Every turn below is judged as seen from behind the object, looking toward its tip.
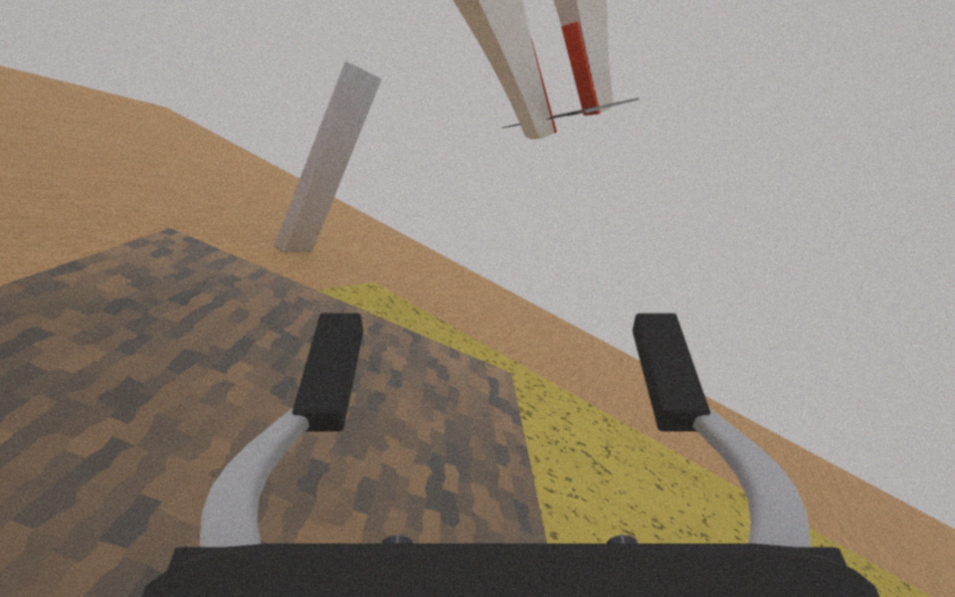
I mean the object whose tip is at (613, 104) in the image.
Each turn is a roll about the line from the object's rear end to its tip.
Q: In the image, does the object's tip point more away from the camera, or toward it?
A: toward
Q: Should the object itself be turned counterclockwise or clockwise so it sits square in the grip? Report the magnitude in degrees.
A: clockwise, 8 degrees
